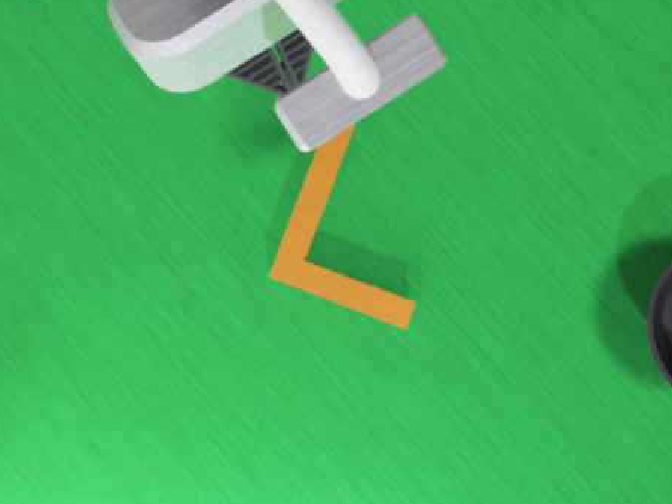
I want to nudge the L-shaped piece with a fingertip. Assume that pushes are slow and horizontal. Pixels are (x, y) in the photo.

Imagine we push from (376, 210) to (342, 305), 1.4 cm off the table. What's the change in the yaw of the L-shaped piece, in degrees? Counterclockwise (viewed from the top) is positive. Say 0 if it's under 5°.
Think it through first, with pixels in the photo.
In the photo, it goes mostly down.
The center of mass is at (330, 224).
The push's line passes right of the center of mass.
Pushing down, right of the center of mass, turns it clockwise.
Answer: -8
